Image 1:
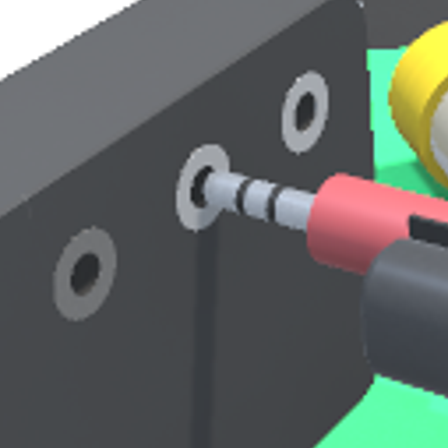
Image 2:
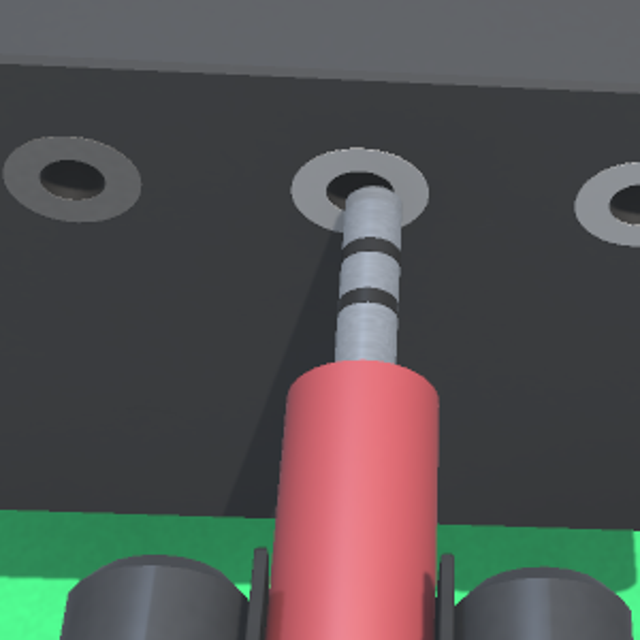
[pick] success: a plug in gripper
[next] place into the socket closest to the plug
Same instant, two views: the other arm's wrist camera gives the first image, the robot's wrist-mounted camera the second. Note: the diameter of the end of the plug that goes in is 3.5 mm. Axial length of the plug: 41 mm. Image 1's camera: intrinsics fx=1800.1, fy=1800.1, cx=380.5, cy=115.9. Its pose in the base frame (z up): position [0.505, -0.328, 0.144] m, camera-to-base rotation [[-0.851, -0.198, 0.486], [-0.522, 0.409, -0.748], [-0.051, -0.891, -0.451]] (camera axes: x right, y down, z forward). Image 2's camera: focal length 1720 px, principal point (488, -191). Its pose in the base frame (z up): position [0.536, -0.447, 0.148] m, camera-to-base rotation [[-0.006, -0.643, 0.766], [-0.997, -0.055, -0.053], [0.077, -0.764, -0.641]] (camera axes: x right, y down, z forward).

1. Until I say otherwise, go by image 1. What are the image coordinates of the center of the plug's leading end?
(210, 186)
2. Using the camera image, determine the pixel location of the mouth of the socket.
(203, 187)
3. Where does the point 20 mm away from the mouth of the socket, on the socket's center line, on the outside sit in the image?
(380, 234)
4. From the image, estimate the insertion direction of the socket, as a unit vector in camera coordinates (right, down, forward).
[-0.85, -0.20, 0.49]
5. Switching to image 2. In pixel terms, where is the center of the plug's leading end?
(374, 197)
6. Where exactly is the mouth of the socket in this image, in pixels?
(360, 192)
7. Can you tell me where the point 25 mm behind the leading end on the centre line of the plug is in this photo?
(352, 598)
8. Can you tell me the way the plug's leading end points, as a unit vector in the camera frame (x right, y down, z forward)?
[-0.01, -0.64, 0.77]
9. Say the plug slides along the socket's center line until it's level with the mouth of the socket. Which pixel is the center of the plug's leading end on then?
(374, 195)
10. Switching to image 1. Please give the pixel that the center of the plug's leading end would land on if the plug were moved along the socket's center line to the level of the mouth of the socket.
(209, 185)
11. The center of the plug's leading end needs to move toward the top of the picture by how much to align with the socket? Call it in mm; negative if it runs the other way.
-0.3
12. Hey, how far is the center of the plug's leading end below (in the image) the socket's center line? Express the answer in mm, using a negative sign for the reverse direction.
-0.3
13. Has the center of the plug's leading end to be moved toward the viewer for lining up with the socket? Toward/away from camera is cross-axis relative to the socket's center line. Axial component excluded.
Yes
